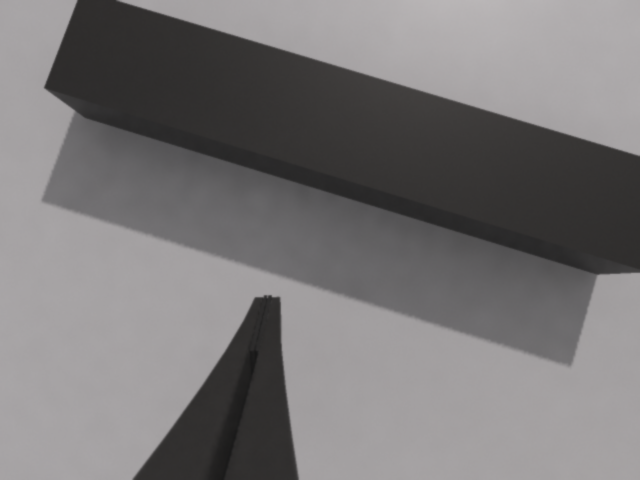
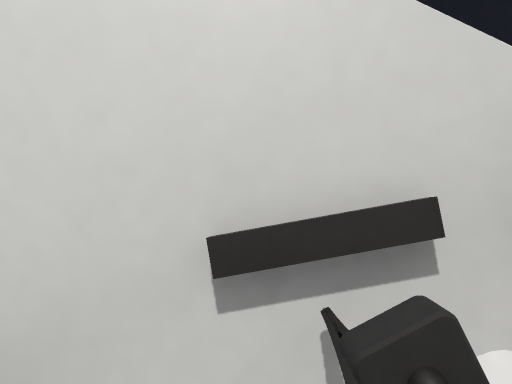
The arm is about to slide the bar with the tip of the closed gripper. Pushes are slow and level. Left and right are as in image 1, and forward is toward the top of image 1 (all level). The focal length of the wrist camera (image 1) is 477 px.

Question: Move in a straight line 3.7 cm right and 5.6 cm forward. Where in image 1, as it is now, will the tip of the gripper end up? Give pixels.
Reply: (406, 104)

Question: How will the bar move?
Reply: It slides, and turns counterclockwise by about 20° (seen from above).
